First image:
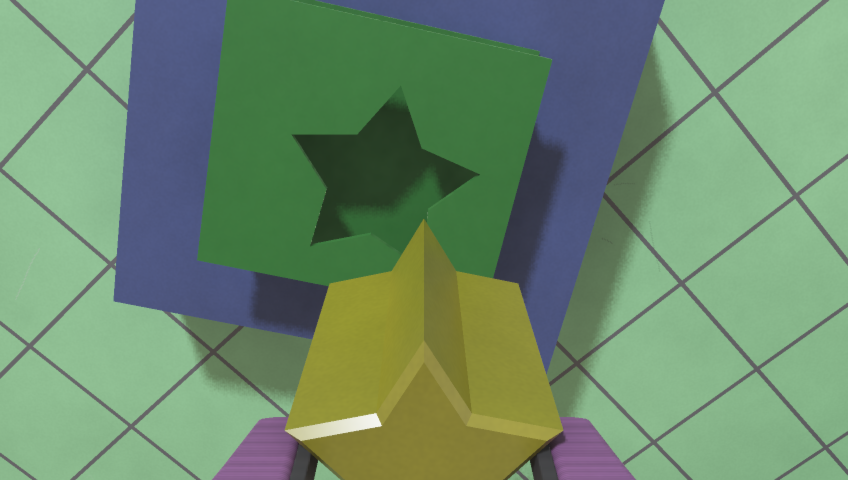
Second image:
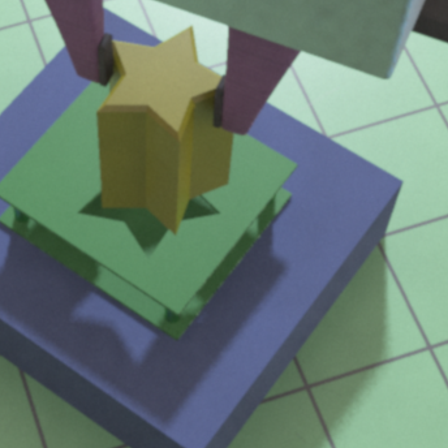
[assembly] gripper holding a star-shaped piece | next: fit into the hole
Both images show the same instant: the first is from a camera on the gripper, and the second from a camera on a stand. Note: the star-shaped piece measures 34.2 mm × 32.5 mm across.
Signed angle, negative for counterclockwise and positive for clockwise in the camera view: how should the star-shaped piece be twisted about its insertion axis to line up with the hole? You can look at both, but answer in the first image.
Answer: 12°
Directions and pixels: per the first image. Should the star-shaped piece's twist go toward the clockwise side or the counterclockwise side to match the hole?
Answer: clockwise
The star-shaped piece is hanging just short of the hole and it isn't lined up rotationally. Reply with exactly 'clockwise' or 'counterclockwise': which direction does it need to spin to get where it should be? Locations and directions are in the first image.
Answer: clockwise
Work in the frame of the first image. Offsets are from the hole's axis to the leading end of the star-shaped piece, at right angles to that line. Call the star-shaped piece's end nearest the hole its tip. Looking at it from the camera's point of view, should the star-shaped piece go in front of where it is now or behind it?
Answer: front
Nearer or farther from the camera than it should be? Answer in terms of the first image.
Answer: farther
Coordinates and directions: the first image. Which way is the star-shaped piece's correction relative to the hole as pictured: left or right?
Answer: Left
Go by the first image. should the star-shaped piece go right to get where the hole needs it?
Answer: no
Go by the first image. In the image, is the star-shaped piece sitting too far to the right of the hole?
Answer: Yes
